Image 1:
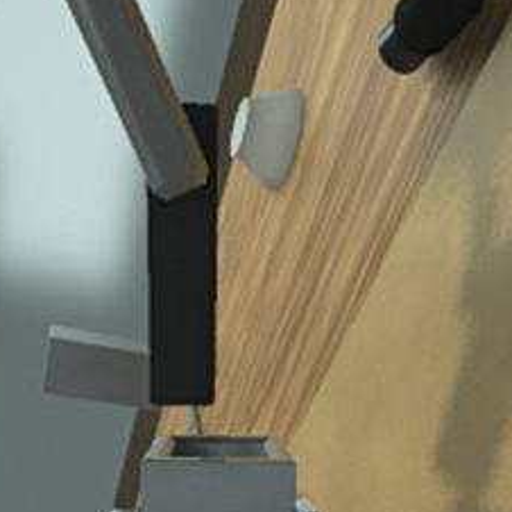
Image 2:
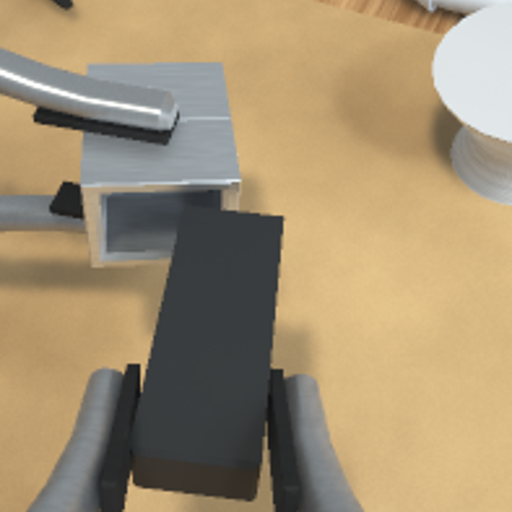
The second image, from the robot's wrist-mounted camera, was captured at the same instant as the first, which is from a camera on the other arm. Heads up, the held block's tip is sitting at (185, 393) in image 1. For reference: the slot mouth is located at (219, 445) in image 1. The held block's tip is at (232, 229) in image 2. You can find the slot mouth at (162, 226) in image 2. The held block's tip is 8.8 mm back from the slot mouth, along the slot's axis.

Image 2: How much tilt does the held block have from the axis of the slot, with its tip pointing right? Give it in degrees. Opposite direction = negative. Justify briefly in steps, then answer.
Tip at (232, 229)
50 mm back along its center line: (197, 454)
If it were straight, that would be at (264, 456)
The difference has a component of 66.2 px left
At about 6.35 px/mm, that's 66.2 / 6.35 = 10.4 mm
Its tail end leans asin(10.4 / 50) = 12° that way, so its tip points right
Answer: 12

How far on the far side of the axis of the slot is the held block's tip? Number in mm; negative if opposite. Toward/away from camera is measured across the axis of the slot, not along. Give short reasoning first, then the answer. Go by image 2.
Image 2: tip at (232, 229), slot at (162, 226)
Image 1: tip at (185, 393), slot at (219, 445)
Let g be the gap along the axis, d the offset away from image 2's camera, and s the offset to the right in image 2
s ≈ 14.6 mm
In image 2 it looks 1.3 mm out along the axis: 0.71 g + 0.7 d - 0.04 s = 1.3
In image 1 it looks -7.4 mm across the axis (right is positive): 1.0 d - 0.08 s = -7.4
Solving: g = 8.8 mm, d = -6.2 mm
Answer: -6.2

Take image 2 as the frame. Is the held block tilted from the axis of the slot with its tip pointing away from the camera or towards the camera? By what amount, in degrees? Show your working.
If it were straight, the held block would be seen about 46° from end-on
It's seen about 46° from end-on
Its tail end leans 46 - 46 = 0°
Answer: 0 degrees

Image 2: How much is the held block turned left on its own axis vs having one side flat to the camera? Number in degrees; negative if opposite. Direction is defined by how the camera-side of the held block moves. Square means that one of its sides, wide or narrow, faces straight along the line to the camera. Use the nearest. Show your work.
Across its tip, its midline runs from (188, 224) to (277, 234)
Square to the camera, that would run from (188, 222) to (276, 236)
So it's rolled about 3° left
Answer: 3
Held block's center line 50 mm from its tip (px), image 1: (185, 134)
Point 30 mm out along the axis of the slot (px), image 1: (222, 284)
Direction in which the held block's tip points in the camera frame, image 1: [-0.02, 0.96, 0.28]
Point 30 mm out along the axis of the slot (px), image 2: (168, 339)
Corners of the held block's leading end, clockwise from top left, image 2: (189, 205), (279, 216), (274, 252), (188, 242)
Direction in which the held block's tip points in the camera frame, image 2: [0.10, -0.71, 0.69]
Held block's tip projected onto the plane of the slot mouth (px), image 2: (228, 199)
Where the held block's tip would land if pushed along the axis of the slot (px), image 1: (184, 435)

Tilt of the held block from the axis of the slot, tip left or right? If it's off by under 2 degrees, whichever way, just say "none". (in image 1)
none

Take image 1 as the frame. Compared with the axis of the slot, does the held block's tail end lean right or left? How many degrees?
0 degrees
